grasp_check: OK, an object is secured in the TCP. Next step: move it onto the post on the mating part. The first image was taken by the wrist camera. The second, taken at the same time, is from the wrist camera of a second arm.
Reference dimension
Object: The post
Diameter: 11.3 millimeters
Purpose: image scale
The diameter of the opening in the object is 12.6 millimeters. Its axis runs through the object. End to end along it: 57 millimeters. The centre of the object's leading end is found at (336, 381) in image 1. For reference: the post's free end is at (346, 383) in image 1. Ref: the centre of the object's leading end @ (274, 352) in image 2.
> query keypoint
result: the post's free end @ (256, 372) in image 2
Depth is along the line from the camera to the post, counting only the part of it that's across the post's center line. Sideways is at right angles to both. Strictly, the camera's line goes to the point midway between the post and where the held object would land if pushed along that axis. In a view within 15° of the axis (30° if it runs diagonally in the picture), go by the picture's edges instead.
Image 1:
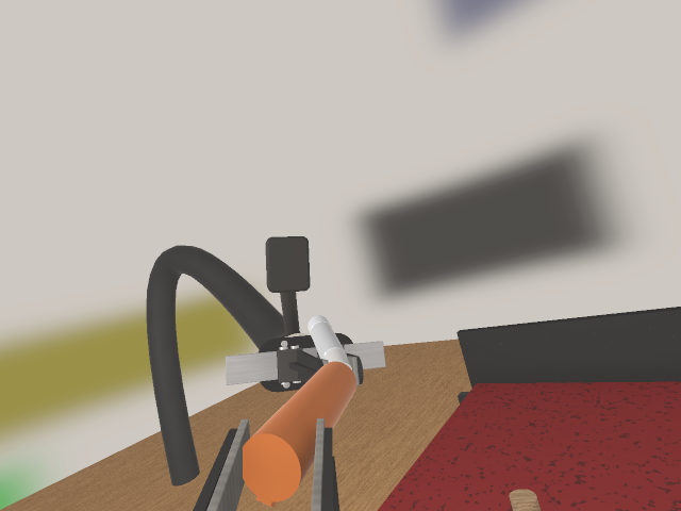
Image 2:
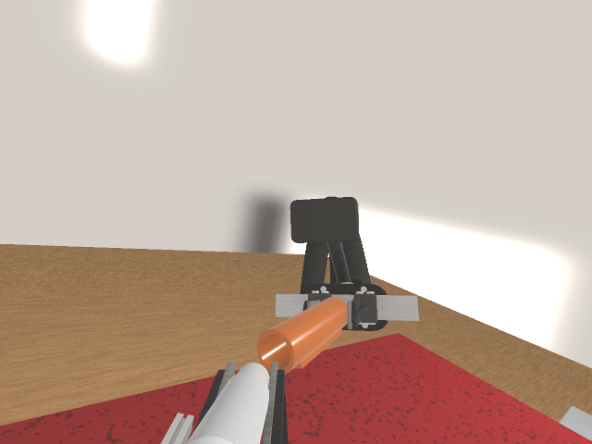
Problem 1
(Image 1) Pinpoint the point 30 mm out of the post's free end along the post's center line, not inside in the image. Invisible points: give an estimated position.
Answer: (368, 429)
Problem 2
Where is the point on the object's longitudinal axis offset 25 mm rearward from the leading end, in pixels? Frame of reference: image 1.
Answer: (315, 408)
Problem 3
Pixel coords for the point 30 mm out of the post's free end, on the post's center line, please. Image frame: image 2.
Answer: (265, 351)
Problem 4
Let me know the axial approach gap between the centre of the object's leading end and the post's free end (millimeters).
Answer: 6.1
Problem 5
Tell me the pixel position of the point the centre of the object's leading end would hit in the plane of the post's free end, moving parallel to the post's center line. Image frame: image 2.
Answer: (273, 356)
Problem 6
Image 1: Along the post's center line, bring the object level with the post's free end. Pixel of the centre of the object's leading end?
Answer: (333, 373)
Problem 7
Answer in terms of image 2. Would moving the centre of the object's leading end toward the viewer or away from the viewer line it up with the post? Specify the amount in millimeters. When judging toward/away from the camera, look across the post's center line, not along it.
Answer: 6.5 mm away
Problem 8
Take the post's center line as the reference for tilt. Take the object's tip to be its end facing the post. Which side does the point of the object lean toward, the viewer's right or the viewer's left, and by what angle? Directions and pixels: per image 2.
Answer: The viewer's left, 24°
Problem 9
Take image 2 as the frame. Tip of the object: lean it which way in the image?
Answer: Right
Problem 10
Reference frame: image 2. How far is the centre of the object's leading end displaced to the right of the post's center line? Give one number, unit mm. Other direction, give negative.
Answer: 3.4
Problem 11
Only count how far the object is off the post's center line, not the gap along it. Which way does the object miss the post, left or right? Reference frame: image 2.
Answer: right
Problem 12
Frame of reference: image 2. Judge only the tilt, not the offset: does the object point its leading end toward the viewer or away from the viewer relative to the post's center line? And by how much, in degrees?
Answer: 20° away
